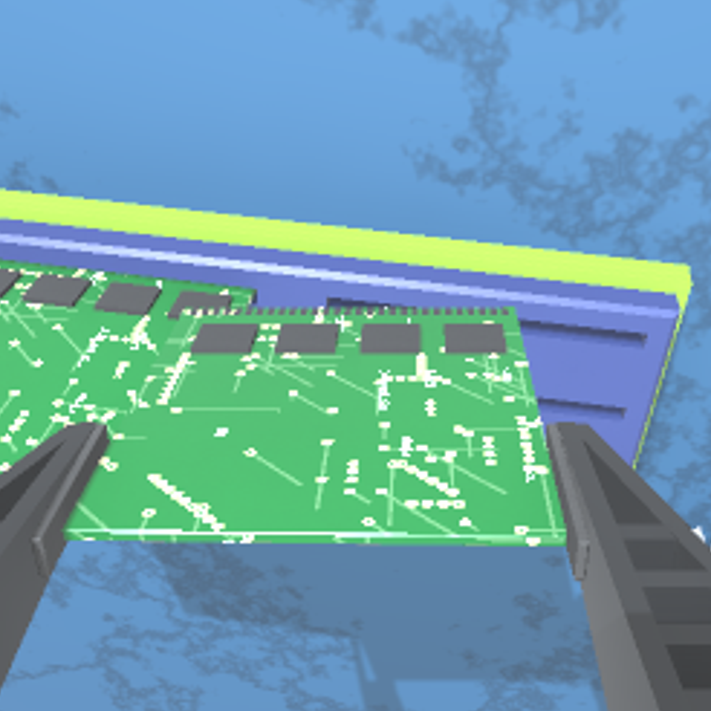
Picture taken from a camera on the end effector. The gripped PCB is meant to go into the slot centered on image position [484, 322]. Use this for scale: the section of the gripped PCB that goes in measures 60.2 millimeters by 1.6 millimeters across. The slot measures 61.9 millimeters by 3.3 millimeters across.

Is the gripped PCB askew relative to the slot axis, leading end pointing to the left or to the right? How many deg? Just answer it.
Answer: left, 4 deg

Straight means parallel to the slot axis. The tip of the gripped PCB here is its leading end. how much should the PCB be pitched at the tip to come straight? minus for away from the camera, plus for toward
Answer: +7°

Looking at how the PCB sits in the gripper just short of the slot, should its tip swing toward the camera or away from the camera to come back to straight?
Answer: Its tip should swing 7° toward the camera.

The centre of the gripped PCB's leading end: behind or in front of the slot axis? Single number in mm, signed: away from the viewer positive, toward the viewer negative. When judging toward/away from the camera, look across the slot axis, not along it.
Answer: -4

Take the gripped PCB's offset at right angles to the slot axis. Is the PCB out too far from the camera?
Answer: No

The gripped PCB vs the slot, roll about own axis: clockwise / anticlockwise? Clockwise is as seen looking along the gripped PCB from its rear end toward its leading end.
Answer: anticlockwise

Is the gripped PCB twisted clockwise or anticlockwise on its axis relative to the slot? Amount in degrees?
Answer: anticlockwise, 5 deg
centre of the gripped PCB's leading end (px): (348, 310)
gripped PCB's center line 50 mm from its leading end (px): (324, 457)
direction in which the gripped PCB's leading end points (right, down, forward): [0.05, -0.52, 0.85]
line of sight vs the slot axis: 30 deg
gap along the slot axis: 11 mm
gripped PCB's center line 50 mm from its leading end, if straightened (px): (297, 486)
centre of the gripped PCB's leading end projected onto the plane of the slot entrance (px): (356, 283)
